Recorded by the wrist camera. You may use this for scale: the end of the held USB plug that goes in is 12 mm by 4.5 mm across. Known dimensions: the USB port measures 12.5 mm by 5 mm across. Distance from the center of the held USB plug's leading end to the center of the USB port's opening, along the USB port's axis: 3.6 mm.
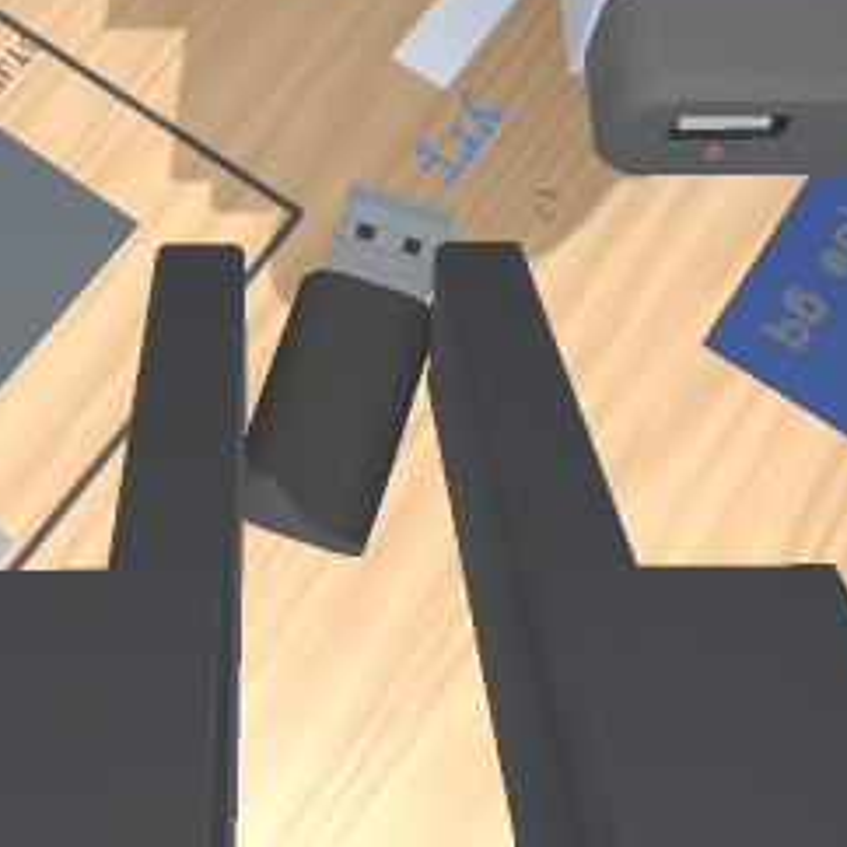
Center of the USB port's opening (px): x=728, y=128
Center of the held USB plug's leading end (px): x=402, y=202
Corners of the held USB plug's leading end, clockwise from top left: x=352, y=178, x=456, y=210, x=451, y=226, x=350, y=195
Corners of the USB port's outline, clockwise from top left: x=675, y=116, x=794, y=116, x=779, y=138, x=663, y=139
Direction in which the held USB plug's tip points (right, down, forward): [0.32, -0.87, 0.38]
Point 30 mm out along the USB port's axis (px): x=772, y=398
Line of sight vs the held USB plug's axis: 65°
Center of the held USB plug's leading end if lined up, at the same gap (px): x=733, y=158
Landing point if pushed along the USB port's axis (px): x=400, y=173

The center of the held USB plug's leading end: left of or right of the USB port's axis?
Left

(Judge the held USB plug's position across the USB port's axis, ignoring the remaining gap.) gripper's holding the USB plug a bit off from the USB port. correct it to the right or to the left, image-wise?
to the right

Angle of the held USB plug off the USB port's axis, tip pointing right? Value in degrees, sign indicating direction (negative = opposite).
19

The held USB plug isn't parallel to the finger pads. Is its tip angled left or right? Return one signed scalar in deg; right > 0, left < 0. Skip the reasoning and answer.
19

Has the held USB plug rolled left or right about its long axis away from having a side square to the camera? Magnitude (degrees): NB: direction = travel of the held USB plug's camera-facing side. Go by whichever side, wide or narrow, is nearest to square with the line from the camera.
Left, 3°

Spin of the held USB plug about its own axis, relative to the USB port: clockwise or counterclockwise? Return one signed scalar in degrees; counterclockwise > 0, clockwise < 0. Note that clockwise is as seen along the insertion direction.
0
